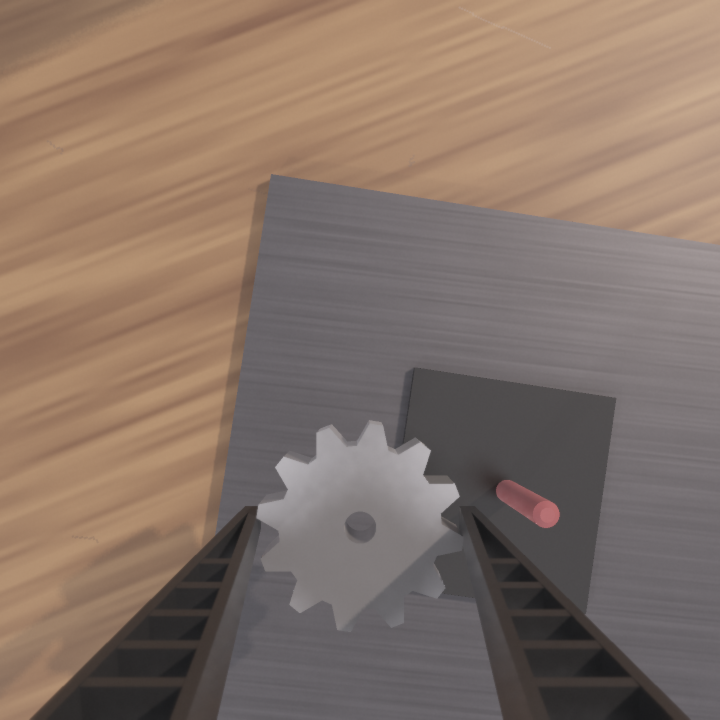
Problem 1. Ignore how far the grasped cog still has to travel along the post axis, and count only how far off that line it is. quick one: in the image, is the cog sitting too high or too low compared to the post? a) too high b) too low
a

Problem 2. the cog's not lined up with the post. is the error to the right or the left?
to the left

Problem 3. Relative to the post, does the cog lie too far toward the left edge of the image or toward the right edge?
It lies too far toward the left edge.

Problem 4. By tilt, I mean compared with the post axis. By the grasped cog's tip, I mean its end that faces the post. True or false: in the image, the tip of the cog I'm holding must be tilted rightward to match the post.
False

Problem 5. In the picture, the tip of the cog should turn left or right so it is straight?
left

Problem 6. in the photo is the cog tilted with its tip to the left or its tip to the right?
right
